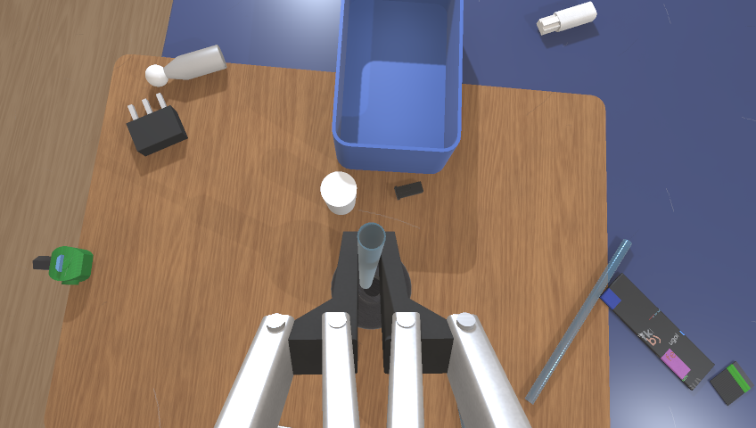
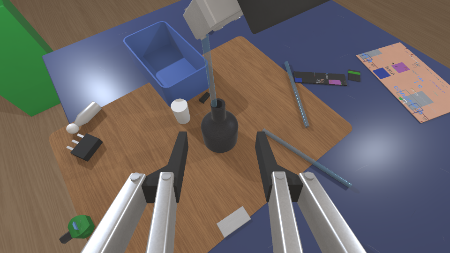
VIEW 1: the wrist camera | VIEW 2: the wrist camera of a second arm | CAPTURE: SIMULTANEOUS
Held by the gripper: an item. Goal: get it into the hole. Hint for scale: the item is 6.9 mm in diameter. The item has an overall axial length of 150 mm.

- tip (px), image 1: [365, 282]
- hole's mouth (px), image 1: [373, 285]
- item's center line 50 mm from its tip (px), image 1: [366, 274]
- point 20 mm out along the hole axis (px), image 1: [374, 284]
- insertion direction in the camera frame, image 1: [-0.03, 0.17, 0.98]
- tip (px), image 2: [214, 105]
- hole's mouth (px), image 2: [217, 104]
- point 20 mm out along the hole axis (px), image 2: [217, 94]
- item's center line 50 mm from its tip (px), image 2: [210, 77]
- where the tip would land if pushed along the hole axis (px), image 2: [214, 105]
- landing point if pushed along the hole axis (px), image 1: [365, 282]

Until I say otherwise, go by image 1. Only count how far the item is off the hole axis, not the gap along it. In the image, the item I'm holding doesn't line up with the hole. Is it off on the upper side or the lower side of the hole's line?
upper

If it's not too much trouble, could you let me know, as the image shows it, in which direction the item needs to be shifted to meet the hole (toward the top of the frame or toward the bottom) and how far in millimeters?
Toward the bottom of the frame, 1.7 mm

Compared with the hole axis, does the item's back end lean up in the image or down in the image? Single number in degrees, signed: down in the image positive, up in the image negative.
-2

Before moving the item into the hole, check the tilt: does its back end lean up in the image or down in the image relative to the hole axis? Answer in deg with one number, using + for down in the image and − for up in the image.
-2
